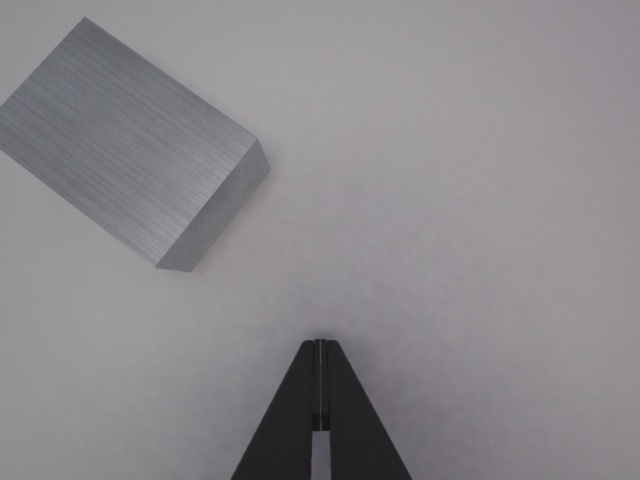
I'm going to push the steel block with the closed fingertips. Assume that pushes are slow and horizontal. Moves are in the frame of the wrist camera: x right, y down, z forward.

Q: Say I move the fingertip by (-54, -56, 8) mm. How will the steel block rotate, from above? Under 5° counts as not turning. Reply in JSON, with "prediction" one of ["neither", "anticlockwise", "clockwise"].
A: {"prediction": "neither"}

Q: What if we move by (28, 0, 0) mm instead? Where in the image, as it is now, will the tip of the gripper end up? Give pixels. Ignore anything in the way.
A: (404, 346)

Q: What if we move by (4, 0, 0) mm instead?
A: (332, 346)

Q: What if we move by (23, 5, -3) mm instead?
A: (390, 364)

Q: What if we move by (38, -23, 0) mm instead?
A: (435, 276)
